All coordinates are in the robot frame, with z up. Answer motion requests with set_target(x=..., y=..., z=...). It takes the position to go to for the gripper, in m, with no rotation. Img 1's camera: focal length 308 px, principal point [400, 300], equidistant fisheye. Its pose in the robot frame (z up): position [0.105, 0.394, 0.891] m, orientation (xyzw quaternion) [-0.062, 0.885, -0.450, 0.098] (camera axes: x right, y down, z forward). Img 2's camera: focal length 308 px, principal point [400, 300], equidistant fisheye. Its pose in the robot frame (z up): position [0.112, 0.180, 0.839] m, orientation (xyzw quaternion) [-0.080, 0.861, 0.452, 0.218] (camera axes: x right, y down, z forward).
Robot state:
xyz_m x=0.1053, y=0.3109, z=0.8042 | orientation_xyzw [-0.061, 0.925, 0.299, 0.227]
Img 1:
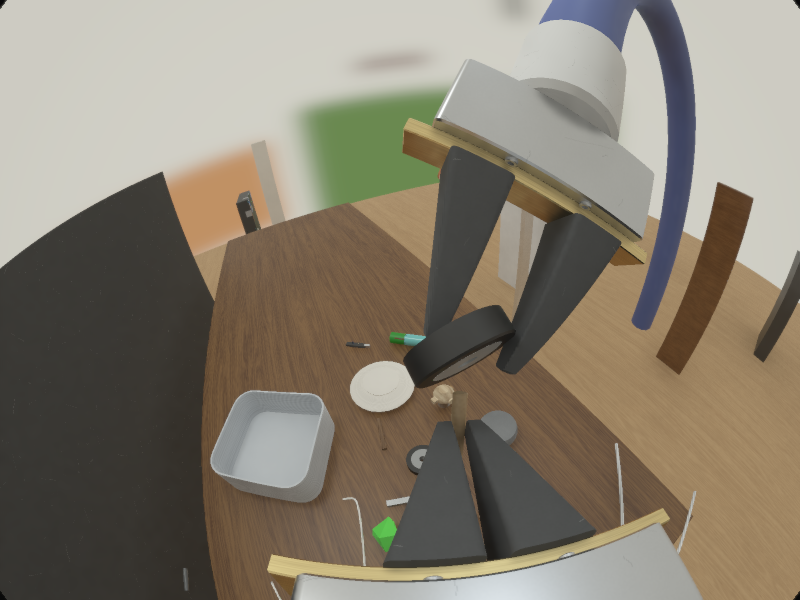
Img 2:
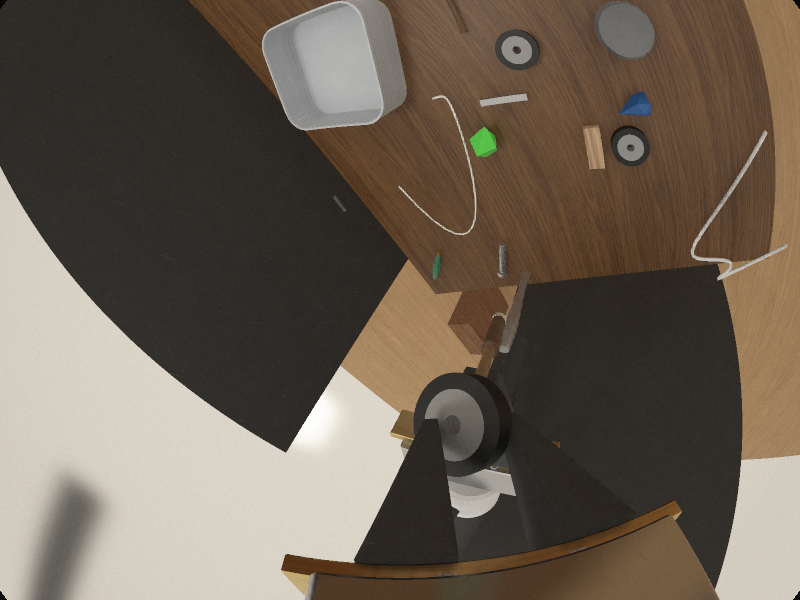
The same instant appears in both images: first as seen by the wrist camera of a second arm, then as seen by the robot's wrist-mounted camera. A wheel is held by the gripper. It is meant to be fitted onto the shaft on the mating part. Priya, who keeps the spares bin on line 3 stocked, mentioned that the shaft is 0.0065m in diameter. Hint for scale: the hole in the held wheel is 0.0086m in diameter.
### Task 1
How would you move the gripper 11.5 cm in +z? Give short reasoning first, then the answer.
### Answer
Now at x=0.1053, y=0.3109, z=0.8042
Move by x=0.0000, y=0.0000, z=0.1150
x: 0.1053 + 0.0000 = 0.1053
y: 0.3109 + 0.0000 = 0.3109
z: 0.8042 + 0.1150 = 0.9192
So: set_target(x=0.1053, y=0.3109, z=0.9192)
